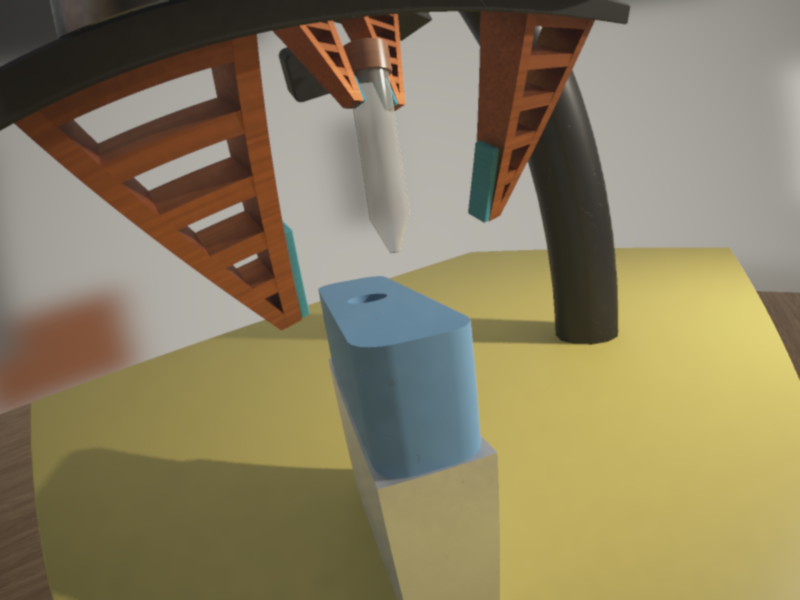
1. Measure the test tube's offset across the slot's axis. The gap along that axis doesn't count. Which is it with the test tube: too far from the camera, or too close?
Too close to the camera, 6 mm.

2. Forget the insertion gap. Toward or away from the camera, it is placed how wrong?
Too much toward the camera

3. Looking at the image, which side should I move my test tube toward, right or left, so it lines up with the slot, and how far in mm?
Left, 13 mm

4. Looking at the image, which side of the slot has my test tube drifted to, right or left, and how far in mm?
Right, 13 mm
